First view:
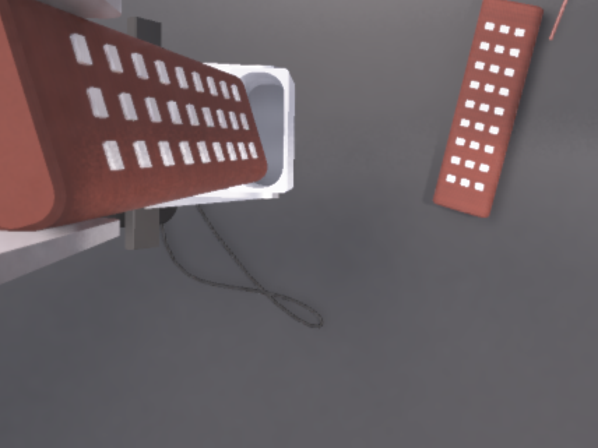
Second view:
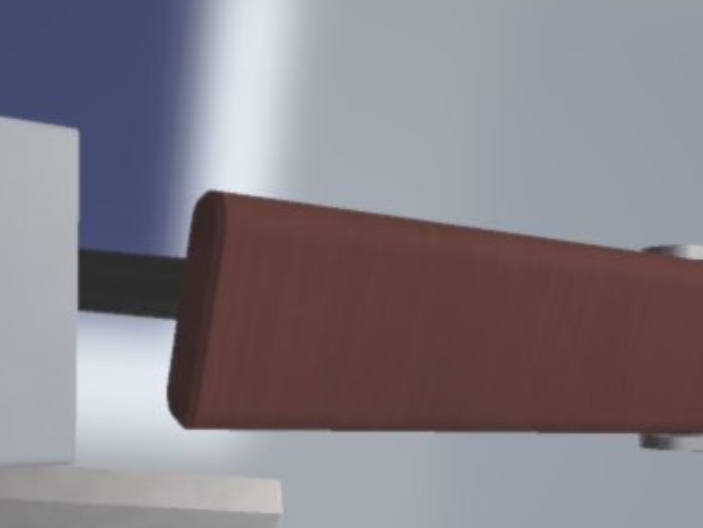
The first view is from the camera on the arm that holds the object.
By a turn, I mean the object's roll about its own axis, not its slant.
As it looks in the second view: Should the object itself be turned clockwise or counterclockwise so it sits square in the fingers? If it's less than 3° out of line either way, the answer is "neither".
Counterclockwise
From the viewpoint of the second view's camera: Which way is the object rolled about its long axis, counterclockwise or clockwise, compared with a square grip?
Clockwise
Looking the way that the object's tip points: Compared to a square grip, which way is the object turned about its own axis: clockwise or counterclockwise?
Counterclockwise
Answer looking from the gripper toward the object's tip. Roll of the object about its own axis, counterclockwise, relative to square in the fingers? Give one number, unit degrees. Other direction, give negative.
17
